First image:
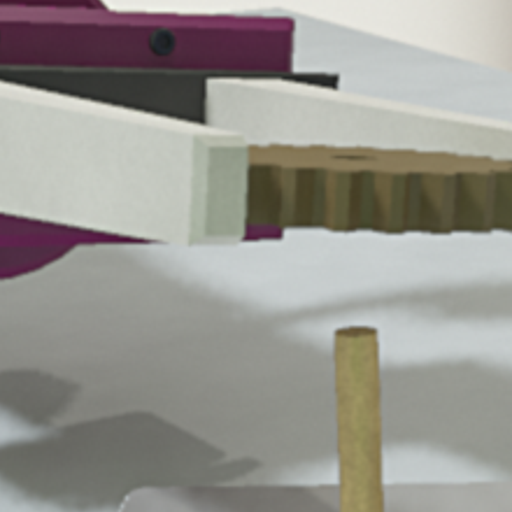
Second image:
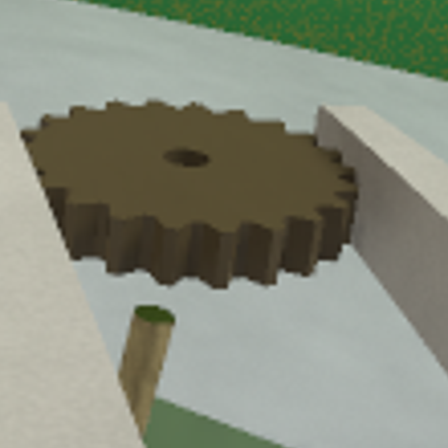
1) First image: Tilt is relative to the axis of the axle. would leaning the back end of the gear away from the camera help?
no

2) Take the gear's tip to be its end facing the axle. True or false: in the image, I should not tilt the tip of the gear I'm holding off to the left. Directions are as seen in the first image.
True
